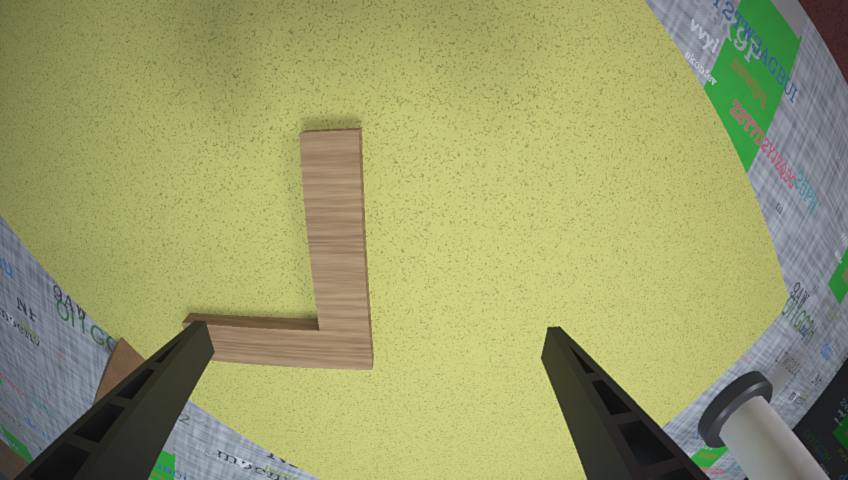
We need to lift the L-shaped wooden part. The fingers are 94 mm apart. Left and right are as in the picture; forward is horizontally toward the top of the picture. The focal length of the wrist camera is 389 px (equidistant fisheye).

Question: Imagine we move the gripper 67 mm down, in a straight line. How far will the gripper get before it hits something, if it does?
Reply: All the way

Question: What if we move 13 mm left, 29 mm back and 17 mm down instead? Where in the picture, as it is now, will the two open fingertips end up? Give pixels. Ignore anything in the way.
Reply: [219, 373] and [479, 383]

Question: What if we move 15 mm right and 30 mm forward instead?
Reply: [233, 239] and [613, 241]

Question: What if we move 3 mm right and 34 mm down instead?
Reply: [258, 282] and [524, 284]

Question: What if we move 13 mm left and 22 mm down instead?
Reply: [204, 297] and [483, 303]
